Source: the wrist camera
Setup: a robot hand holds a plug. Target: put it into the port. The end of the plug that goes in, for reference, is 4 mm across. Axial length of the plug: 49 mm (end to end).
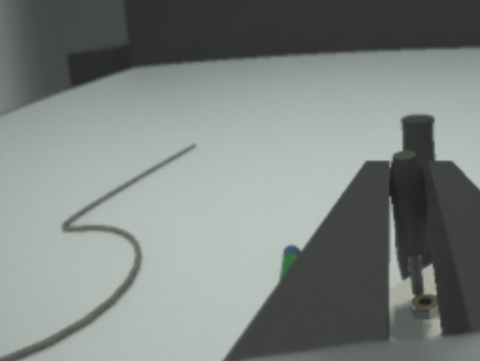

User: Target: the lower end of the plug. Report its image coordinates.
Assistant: (418, 293)

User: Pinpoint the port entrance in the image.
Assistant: (425, 301)

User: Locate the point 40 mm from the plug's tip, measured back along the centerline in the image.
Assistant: (407, 182)

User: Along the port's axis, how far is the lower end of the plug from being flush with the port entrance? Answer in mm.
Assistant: 3 mm

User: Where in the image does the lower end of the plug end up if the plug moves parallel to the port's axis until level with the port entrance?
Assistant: (418, 301)

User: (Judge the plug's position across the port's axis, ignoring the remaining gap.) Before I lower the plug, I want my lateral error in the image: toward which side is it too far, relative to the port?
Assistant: The left.

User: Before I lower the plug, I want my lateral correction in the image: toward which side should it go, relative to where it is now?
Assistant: The right.
